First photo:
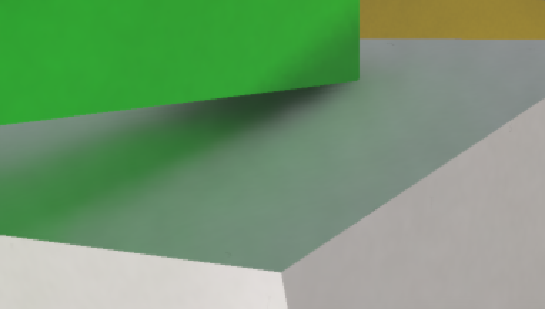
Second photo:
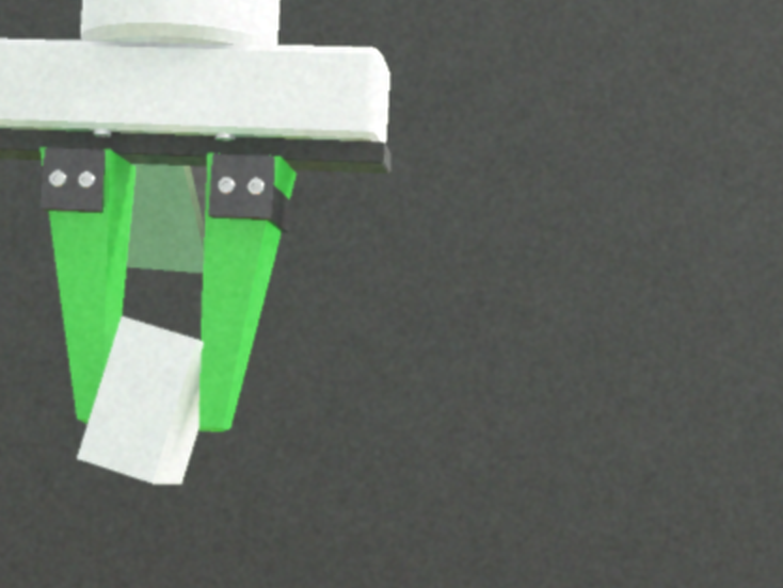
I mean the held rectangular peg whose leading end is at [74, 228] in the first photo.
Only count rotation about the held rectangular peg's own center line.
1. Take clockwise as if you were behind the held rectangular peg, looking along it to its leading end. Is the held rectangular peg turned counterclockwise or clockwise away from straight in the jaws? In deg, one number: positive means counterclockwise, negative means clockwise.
13.7
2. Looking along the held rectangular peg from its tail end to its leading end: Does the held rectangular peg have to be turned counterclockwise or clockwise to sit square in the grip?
clockwise
